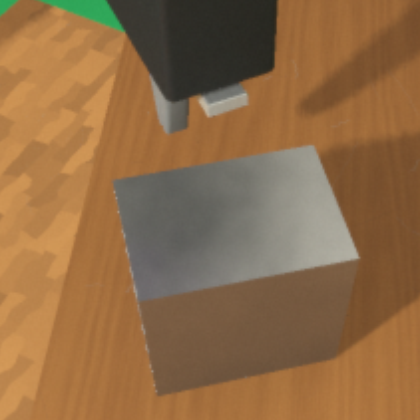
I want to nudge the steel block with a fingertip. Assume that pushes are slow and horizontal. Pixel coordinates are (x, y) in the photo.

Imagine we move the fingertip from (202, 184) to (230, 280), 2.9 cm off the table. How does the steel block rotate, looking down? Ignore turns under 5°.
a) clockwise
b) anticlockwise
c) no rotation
c
